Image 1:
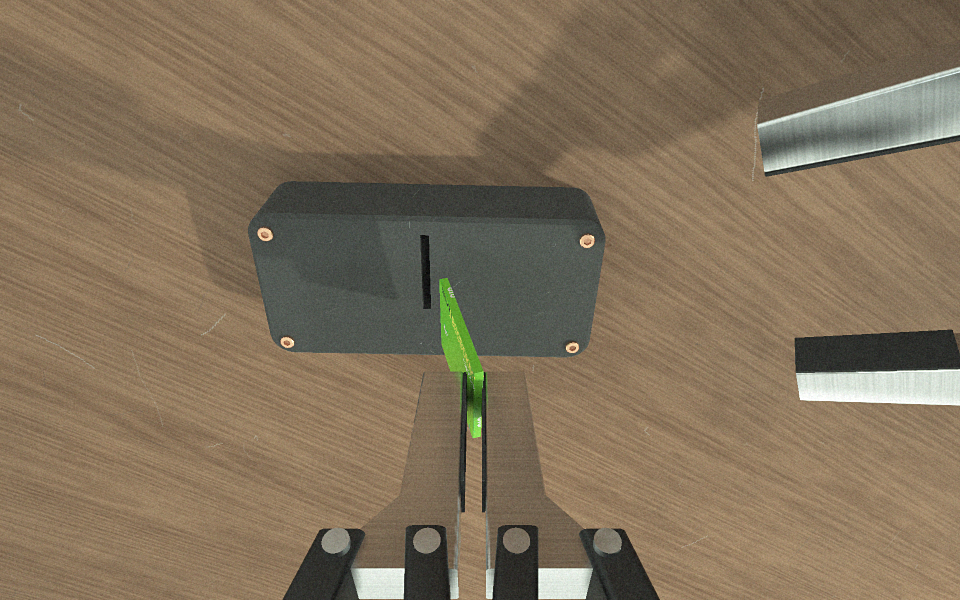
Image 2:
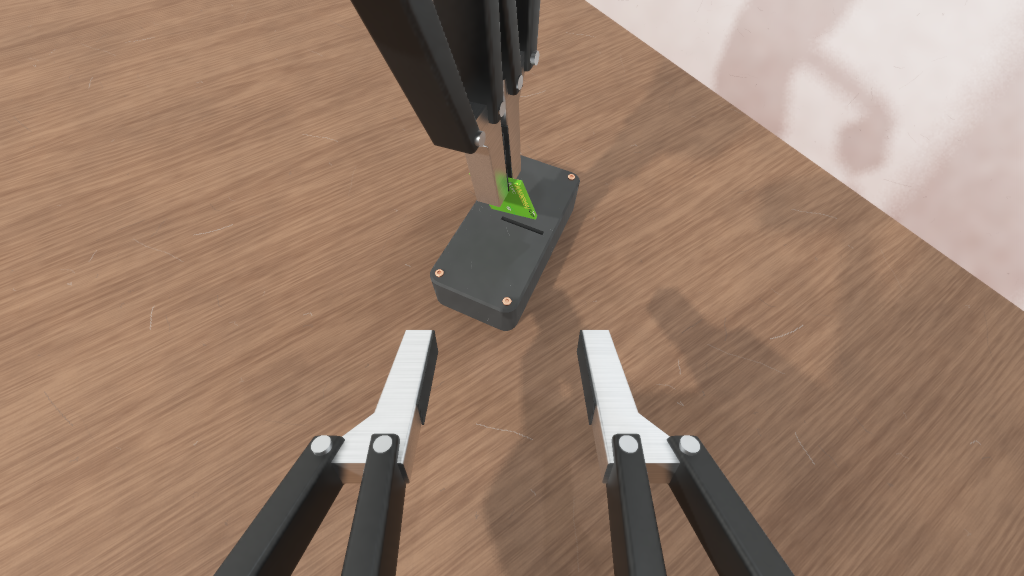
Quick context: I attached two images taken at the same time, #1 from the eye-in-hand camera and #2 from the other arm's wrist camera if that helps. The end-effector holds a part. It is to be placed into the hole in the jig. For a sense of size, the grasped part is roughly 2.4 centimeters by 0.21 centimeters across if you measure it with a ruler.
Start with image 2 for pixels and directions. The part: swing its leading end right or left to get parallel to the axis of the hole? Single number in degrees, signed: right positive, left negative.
-15

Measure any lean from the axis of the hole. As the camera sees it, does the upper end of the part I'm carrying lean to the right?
No

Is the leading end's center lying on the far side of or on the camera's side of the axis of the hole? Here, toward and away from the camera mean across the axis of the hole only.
Camera's side

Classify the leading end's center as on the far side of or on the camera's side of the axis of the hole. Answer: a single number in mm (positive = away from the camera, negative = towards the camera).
-4.7

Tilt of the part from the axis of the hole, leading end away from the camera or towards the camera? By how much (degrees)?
Away, 12 degrees

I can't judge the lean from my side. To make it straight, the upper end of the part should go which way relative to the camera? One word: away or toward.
away

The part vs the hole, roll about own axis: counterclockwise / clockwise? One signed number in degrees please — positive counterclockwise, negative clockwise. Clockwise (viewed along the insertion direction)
1

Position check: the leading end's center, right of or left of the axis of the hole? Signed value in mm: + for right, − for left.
-4.4

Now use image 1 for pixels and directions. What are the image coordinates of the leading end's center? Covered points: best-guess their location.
(444, 312)

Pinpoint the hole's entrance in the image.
(425, 273)

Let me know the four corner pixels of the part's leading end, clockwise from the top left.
(439, 278), (447, 277), (448, 342), (441, 344)

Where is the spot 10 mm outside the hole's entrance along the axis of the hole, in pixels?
(422, 292)

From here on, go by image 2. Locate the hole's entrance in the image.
(522, 225)

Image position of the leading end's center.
(514, 212)

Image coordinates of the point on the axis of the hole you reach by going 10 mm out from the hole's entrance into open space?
(522, 213)

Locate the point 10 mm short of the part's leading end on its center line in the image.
(508, 202)

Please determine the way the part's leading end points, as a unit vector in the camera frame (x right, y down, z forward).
[0.25, 0.28, 0.93]

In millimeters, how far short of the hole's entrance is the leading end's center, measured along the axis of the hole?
16.2 mm

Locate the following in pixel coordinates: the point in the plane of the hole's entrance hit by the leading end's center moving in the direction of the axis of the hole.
(513, 232)

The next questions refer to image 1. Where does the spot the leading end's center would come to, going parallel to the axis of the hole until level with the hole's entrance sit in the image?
(447, 280)

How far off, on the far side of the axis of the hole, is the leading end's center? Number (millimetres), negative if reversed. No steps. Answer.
1.5

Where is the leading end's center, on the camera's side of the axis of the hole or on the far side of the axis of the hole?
Far side
